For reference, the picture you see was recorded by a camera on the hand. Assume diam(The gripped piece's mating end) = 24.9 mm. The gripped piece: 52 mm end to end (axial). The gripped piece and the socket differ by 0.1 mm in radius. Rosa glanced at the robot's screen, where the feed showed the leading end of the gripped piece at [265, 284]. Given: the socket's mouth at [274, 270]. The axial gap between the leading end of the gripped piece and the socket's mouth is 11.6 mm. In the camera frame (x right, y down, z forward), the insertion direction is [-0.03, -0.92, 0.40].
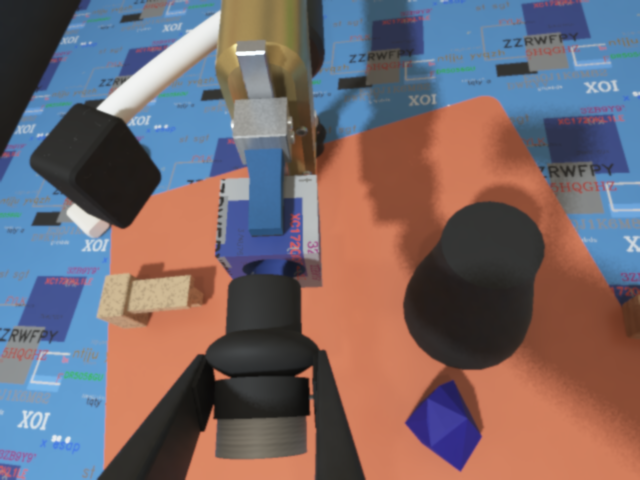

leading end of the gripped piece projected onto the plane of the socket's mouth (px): [265, 252]
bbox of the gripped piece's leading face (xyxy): [230, 273, 299, 292]
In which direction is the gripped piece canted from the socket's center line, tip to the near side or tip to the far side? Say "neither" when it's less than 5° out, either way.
neither
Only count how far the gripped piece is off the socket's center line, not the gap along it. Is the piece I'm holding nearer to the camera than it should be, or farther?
It's nearer than it should be.
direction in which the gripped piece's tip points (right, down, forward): [-0.03, -0.93, 0.37]
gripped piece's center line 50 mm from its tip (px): [261, 446]
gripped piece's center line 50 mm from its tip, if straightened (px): [260, 446]
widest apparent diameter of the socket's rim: 63 px
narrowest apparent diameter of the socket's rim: 21 px
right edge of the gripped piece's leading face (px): [299, 284]
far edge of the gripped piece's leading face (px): [265, 292]
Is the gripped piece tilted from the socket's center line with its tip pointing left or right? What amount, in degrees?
0°
